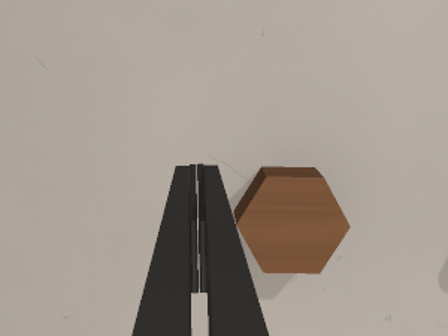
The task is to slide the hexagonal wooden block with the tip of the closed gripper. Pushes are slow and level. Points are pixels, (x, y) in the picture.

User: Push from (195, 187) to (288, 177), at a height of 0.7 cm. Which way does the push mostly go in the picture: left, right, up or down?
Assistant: right

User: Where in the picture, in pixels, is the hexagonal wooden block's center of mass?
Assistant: (289, 218)

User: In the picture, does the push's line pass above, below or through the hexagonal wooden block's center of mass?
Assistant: Above it

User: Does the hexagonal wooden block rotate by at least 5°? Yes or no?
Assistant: Yes
